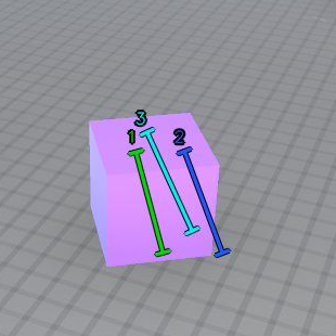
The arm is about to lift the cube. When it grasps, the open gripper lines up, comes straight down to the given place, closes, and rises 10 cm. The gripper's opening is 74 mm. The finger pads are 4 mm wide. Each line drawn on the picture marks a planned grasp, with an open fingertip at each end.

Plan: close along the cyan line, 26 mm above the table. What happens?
It's held firmly, and lifts cleanly.
